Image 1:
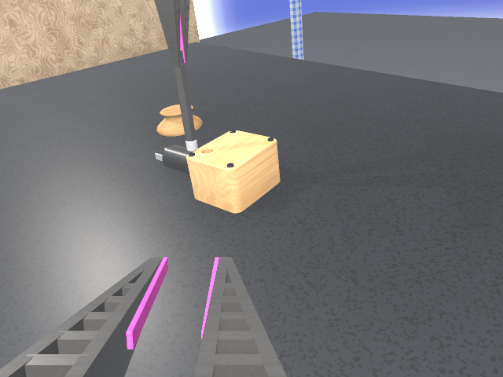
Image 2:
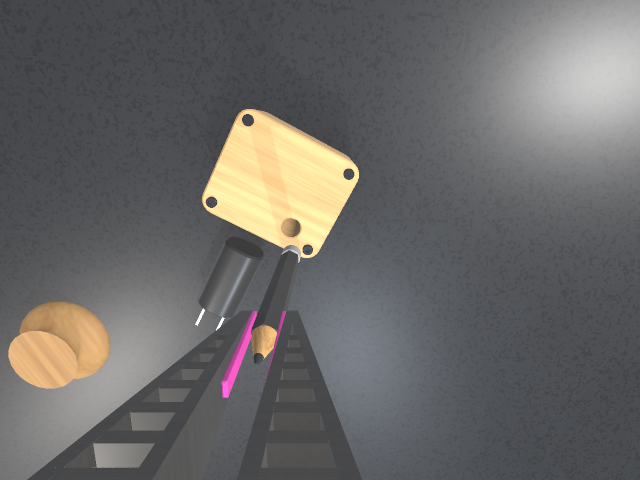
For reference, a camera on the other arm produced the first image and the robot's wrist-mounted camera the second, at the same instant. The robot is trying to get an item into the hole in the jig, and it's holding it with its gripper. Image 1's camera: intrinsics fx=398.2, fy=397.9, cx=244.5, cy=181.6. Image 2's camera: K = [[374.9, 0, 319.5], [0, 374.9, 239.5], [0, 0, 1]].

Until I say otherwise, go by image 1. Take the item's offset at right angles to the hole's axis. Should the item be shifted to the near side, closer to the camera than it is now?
Yes
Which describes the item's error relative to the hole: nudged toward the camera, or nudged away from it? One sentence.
It's nudged away from the camera.
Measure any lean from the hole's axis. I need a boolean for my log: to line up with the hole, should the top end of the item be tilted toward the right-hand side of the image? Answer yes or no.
no
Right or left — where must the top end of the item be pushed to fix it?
It must be pushed to the left.
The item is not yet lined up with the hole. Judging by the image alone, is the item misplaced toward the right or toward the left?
Toward the left
